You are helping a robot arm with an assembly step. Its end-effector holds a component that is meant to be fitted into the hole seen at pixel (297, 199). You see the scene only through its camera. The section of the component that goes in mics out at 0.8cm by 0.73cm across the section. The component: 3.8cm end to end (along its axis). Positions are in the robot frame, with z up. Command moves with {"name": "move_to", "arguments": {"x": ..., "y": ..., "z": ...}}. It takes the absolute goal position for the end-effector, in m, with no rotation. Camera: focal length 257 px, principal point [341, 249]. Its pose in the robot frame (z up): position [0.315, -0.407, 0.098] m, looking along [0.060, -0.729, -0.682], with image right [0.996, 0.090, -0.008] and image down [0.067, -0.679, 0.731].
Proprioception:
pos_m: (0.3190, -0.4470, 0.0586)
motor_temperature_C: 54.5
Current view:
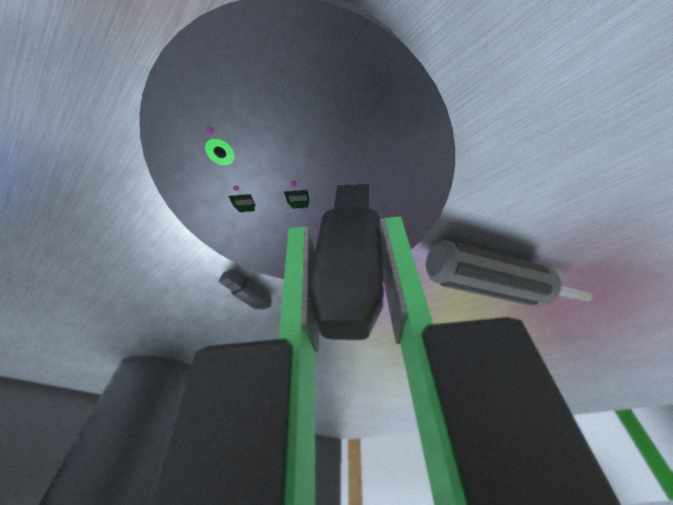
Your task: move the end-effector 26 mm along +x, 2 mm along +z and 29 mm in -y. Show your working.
Now at (0.3190, -0.4470, 0.0586)
Move by (0.0260, -0.0290, 0.0020)
x: 0.3190 + 0.0260 = 0.3450
y: -0.4470 - 0.0290 = -0.4760
z: 0.0586 + 0.0020 = 0.0606
So: {"name": "move_to", "arguments": {"x": 0.3450, "y": -0.4760, "z": 0.0606}}
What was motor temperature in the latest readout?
54.5 C
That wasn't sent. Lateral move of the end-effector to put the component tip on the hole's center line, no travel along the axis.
{"name": "move_to", "arguments": {"x": 0.3014, "y": -0.4637, "z": 0.0586}}
